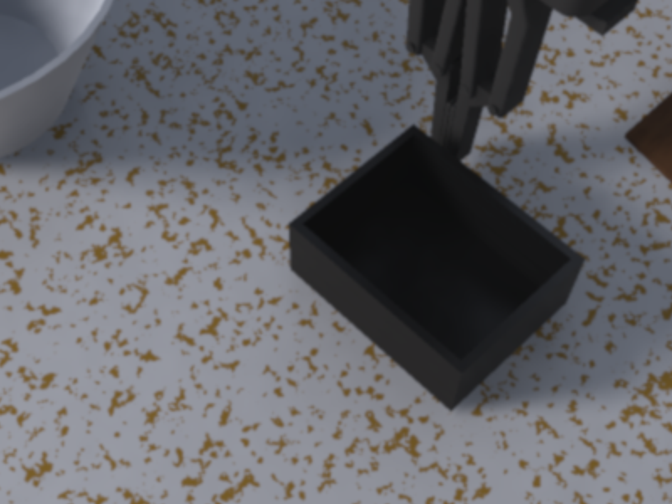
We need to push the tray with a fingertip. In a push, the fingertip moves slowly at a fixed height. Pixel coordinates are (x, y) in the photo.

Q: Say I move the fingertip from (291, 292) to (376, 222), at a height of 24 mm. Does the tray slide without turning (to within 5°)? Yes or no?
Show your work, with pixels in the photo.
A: In the photo, it goes mostly right.
The center of mass is at (430, 270). Projected to the push's height, it's at (433, 255).
The push's line passes above the center of mass.
Pushing right, above the center of mass, turns it clockwise.
Answer: No
